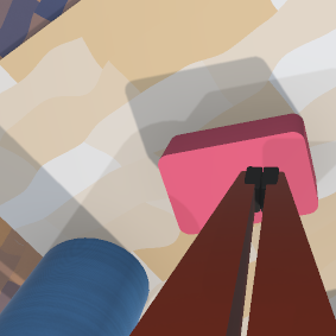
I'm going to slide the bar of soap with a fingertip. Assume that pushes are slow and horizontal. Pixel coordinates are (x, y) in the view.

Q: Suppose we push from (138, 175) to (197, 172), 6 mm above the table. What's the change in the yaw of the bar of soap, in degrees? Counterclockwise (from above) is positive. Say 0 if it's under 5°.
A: 0
